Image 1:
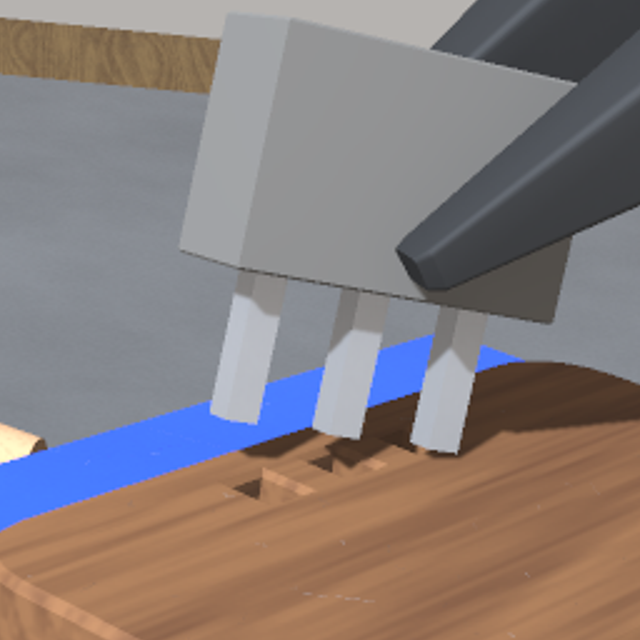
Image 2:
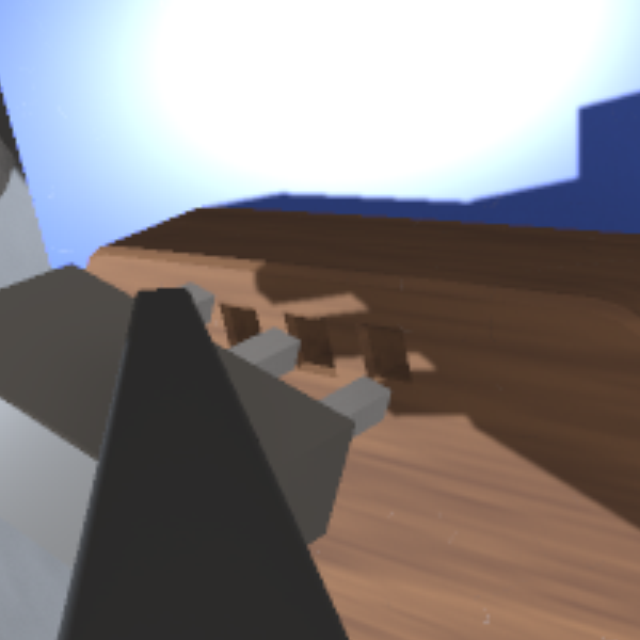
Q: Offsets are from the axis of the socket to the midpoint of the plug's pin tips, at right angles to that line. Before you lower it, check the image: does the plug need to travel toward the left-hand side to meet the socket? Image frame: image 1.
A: No

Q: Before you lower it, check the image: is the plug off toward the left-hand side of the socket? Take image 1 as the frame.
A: Yes

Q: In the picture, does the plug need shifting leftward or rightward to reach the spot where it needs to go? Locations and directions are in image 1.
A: It needs shifting rightward.

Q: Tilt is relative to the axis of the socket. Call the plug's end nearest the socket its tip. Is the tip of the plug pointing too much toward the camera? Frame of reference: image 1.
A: Yes

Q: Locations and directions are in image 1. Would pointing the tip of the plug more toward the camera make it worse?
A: Yes

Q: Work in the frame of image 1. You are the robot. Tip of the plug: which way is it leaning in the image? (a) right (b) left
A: b

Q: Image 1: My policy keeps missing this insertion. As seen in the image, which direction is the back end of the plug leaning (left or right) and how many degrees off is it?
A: Right, 3 degrees

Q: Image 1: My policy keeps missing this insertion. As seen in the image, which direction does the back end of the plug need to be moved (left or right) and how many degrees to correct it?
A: Left, 3 degrees
